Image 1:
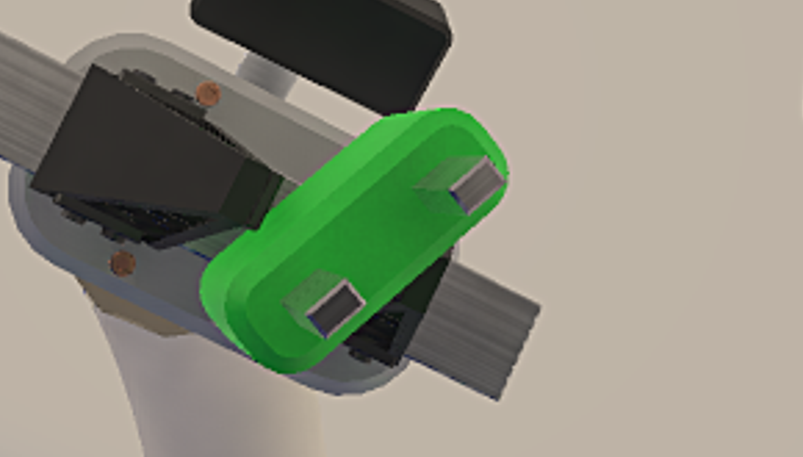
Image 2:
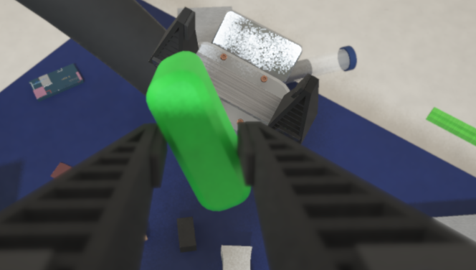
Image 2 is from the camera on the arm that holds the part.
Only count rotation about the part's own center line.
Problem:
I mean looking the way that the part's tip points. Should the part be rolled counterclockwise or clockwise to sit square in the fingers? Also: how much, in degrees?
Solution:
24° clockwise

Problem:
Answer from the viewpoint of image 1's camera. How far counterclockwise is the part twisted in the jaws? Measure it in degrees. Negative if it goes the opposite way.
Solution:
-24

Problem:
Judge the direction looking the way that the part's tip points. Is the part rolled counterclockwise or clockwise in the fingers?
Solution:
counterclockwise
